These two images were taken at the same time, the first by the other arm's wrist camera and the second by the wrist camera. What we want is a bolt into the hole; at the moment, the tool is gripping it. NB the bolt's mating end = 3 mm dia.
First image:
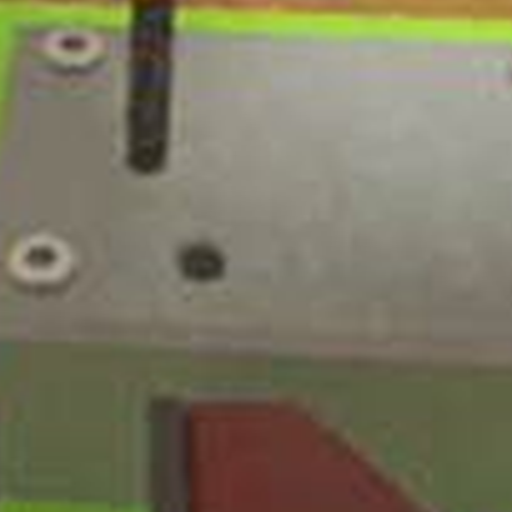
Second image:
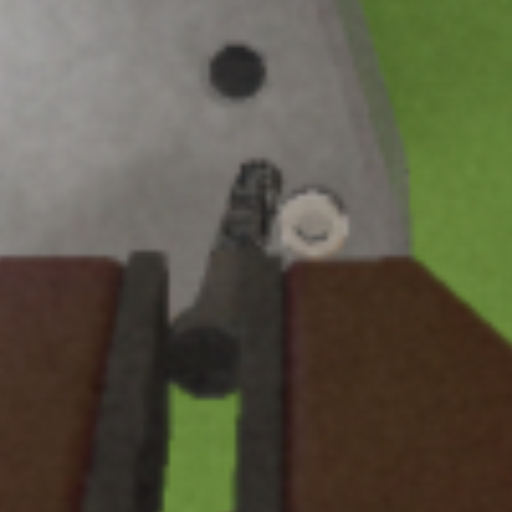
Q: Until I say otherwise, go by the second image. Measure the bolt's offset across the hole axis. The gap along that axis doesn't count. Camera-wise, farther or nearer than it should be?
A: Farther

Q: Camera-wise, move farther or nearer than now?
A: Nearer

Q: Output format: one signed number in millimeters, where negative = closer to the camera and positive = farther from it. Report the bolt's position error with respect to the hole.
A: 3

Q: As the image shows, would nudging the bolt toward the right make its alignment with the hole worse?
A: Yes

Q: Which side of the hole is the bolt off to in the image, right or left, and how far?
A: Right, 2 mm

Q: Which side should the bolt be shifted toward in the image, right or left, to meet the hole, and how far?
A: Left, 2 mm

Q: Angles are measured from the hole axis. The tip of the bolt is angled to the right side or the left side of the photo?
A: It is angled to the right side.

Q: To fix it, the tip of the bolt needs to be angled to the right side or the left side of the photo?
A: It needs to be angled to the left side.
